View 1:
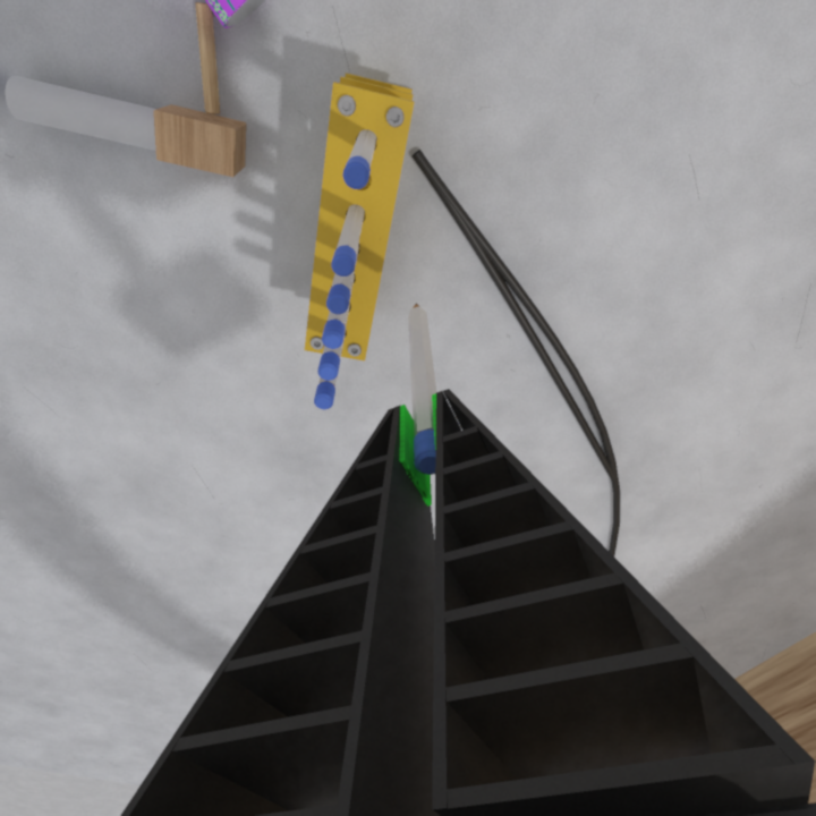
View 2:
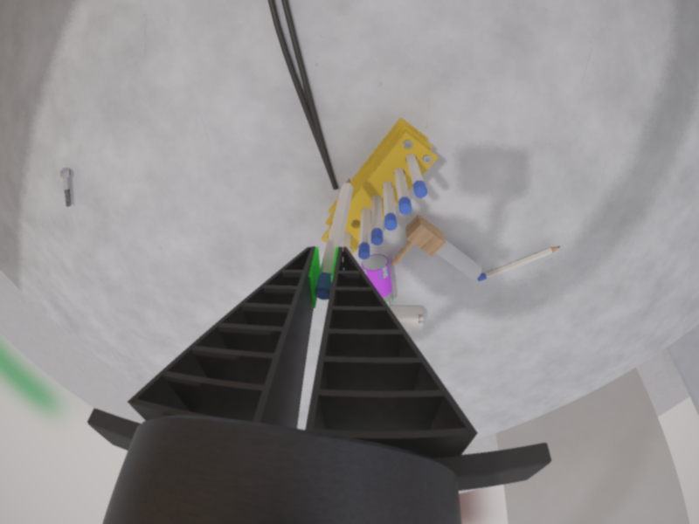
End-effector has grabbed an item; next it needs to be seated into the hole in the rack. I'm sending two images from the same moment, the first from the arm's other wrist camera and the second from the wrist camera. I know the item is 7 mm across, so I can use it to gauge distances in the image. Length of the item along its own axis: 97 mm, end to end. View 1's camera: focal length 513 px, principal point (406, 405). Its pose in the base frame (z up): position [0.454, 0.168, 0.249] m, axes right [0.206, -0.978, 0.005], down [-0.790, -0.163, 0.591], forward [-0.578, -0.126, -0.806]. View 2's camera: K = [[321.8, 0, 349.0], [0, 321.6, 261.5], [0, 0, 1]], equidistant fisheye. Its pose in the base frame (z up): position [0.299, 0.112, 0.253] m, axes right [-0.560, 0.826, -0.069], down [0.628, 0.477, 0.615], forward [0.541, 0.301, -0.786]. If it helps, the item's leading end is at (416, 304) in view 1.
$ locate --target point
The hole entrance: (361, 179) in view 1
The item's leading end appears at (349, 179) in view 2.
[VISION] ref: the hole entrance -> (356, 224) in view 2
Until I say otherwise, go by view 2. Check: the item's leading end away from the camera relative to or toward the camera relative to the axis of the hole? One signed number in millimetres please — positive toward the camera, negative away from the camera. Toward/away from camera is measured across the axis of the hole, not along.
44.2
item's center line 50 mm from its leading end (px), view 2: (338, 224)

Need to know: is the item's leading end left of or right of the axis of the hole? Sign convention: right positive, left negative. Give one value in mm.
-8.5

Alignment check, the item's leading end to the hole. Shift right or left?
right

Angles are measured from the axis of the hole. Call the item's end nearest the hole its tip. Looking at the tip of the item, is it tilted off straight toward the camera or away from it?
Toward

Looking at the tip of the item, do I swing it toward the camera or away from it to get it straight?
Away
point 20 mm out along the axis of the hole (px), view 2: (354, 239)
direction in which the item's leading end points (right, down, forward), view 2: [0.10, -0.66, 0.74]
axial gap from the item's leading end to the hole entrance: 20.0 mm
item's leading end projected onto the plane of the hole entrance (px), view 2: (351, 167)
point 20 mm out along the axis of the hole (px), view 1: (357, 193)
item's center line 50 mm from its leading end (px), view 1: (421, 365)

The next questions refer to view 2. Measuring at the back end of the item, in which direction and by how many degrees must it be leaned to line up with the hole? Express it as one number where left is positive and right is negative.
-1.6°

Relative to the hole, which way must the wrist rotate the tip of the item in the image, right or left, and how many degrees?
Left, 1.6 degrees
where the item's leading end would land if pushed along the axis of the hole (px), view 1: (415, 283)
